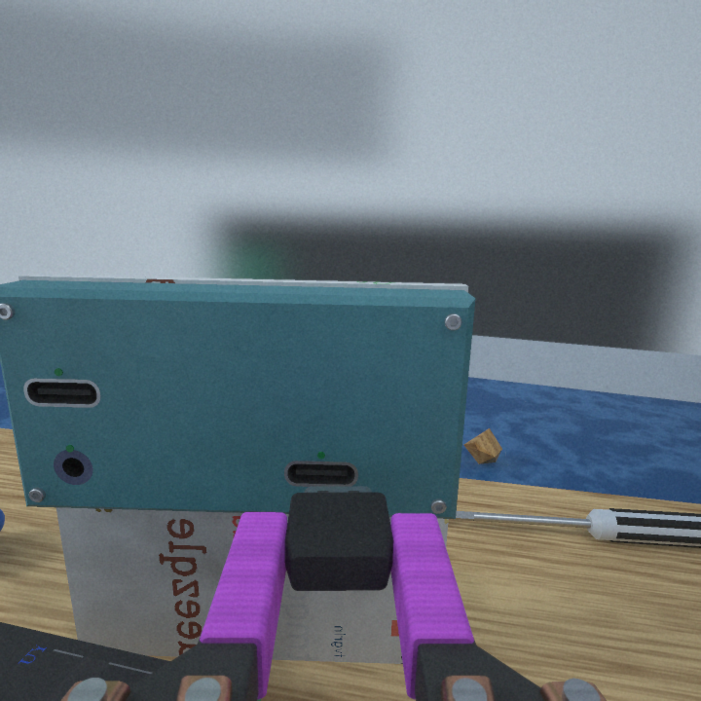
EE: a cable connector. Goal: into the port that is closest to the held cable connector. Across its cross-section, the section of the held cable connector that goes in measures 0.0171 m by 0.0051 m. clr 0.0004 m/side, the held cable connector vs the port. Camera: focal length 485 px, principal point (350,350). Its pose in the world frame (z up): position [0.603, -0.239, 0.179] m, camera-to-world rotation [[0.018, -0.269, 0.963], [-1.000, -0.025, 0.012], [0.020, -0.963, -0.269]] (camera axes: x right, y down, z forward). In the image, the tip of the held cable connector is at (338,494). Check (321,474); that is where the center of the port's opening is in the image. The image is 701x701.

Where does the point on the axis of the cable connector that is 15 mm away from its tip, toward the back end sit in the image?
(338,531)
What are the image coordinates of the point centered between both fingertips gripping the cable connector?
(339,537)
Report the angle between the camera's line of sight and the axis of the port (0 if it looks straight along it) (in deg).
30.2°
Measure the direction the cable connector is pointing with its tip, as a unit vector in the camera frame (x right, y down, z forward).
[-0.03, -0.27, 0.96]
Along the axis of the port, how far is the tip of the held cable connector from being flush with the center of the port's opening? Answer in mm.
7.6 mm
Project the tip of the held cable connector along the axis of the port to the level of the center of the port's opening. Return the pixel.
(339,478)
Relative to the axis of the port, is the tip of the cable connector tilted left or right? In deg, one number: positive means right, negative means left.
-3.0
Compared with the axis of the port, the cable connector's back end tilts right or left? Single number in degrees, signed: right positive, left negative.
+3.0
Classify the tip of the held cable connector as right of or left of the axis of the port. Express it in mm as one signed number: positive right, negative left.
+5.0
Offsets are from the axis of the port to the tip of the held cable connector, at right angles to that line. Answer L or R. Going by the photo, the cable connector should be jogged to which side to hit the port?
L
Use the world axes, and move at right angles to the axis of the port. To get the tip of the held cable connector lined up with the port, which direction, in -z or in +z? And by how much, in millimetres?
+z, 1.2 mm
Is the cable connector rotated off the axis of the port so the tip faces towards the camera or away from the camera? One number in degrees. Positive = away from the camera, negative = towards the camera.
+0.3
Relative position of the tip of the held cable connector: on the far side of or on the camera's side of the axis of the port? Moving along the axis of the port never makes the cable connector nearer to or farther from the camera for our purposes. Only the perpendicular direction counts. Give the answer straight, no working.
Far side
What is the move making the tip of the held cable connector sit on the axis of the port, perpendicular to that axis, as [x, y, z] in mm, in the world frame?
[0.0, 4.9, 1.2]
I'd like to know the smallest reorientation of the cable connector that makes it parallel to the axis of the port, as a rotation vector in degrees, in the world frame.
[0, 0, -3]
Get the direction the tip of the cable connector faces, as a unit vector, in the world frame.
[1.00, 0.05, 0.00]
